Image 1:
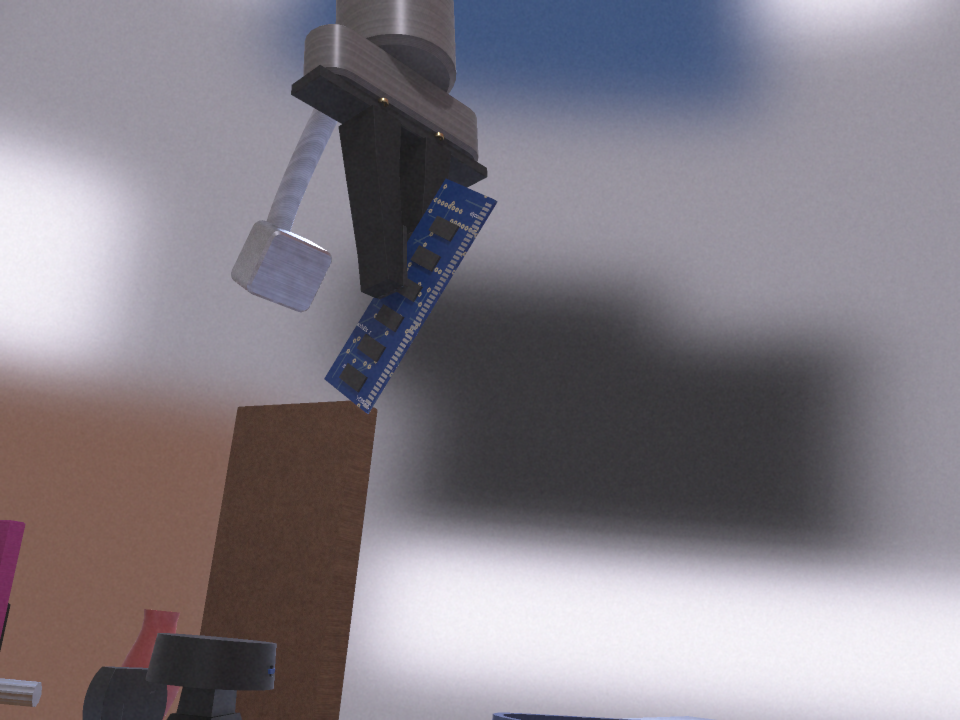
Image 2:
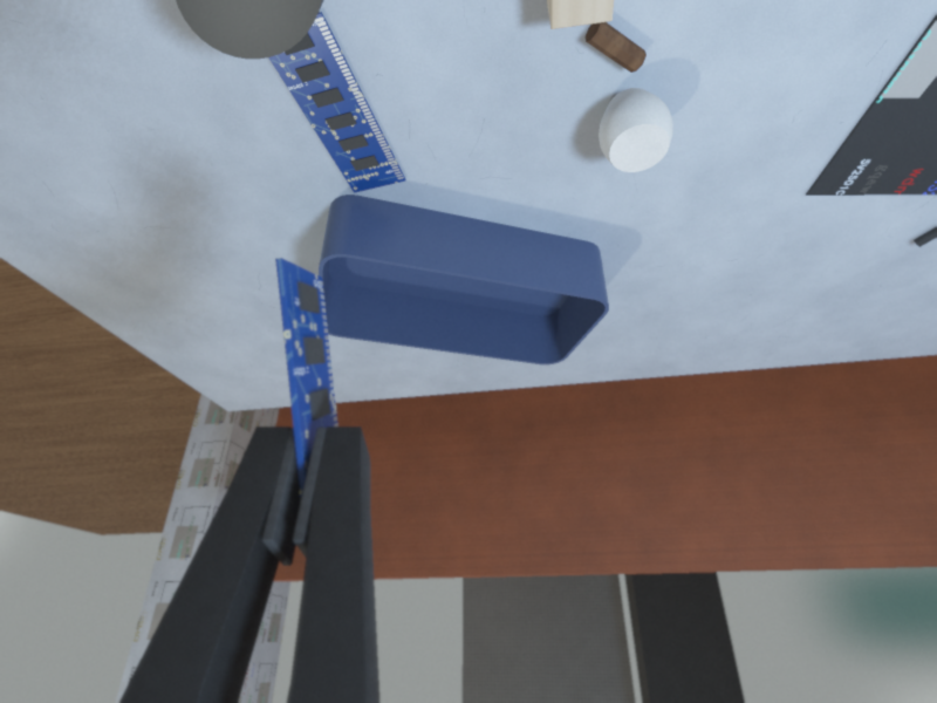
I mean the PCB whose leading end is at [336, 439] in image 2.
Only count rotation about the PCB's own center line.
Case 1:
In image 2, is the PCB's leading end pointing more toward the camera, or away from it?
Away

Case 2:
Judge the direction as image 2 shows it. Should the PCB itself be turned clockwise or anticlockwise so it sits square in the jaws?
Clockwise

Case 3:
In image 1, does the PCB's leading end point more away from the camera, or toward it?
Toward

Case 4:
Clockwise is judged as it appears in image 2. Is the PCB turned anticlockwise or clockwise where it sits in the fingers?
Anticlockwise

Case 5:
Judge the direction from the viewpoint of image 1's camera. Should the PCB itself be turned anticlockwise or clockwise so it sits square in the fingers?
Anticlockwise
